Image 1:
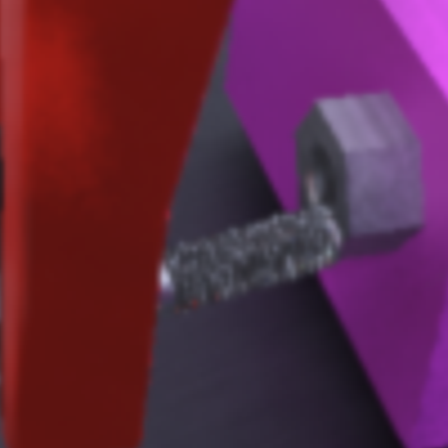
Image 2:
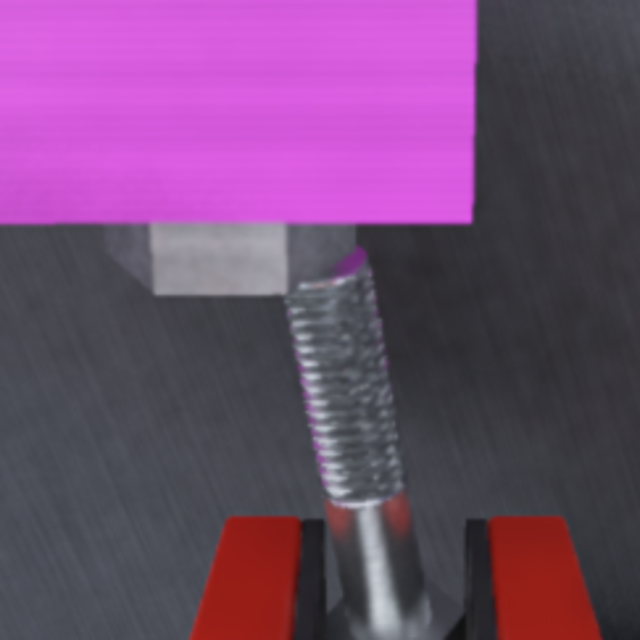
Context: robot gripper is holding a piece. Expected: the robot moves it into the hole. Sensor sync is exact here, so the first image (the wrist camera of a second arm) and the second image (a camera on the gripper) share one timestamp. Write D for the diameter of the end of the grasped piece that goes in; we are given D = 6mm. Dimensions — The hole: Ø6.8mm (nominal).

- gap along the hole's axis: 1.3 mm
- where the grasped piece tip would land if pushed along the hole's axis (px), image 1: (339, 232)
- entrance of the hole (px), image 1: (321, 181)
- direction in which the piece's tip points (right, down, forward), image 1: [0.91, -0.25, 0.34]
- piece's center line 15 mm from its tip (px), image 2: (360, 462)
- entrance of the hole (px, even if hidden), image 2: (230, 251)
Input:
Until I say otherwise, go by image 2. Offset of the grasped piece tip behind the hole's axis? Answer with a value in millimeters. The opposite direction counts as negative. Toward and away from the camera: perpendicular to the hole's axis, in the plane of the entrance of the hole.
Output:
1.1
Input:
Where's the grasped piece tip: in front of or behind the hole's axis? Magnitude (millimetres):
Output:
1.1 mm behind
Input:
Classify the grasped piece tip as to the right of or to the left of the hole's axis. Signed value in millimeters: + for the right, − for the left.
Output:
5.7
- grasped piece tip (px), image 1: (326, 234)
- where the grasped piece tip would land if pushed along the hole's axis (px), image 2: (322, 242)
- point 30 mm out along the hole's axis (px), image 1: (6, 223)
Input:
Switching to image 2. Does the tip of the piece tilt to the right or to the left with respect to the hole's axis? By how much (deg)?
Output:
8.6 deg left
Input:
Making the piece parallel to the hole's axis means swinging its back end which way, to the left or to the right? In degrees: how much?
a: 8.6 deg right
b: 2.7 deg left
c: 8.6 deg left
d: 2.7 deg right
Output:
c
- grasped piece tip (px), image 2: (323, 261)
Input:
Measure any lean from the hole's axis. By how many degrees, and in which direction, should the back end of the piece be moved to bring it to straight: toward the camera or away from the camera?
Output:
2.6°, toward the camera
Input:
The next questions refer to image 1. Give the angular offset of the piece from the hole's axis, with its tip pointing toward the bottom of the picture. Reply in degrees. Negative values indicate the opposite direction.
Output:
-8.0
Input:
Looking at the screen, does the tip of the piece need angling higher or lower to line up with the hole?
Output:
Lower
